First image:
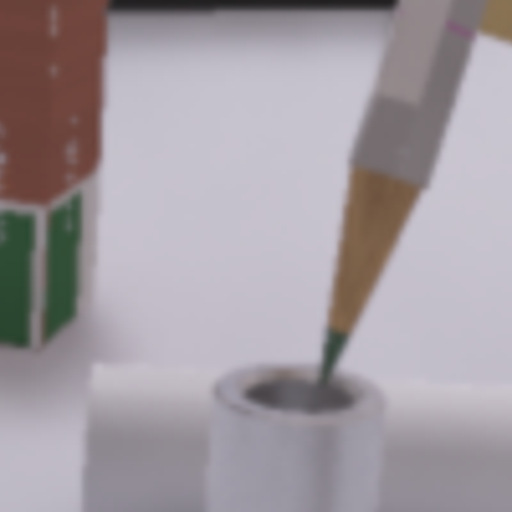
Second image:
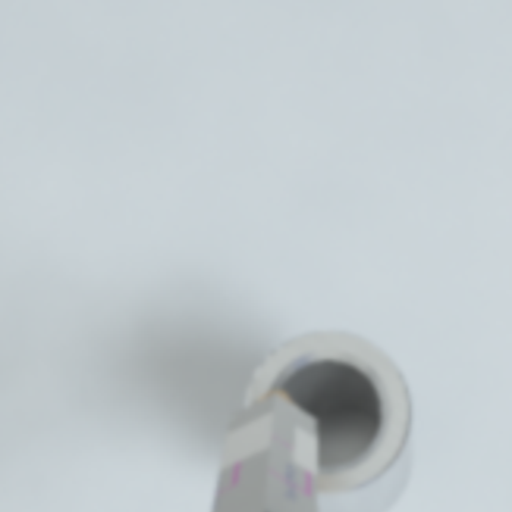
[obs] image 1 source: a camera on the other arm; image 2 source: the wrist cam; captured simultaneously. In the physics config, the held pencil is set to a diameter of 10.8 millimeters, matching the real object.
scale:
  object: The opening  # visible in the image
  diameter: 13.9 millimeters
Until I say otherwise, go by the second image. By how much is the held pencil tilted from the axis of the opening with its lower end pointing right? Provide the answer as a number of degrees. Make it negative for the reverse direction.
-3.6
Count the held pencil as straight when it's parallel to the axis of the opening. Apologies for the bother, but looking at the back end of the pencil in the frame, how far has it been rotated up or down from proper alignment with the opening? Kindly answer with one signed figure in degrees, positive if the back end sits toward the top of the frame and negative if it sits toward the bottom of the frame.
-21.4°
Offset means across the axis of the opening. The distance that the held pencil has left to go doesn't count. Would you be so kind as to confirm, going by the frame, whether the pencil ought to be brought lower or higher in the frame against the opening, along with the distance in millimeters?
Lower, 2 mm
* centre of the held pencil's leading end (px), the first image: (322, 382)
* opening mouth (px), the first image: (300, 390)
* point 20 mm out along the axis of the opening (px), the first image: (312, 232)
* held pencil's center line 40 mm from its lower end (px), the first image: (423, 63)
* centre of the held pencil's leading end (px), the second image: (276, 391)
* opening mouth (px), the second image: (327, 411)
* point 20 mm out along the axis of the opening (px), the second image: (317, 386)
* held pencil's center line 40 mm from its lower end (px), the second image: (269, 475)
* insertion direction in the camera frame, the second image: [0.07, 0.06, 1.00]
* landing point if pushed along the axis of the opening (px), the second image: (278, 395)
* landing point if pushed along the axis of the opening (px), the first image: (320, 408)
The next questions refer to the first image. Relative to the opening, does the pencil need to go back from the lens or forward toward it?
Back from the lens, 6 mm.
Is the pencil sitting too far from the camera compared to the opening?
No
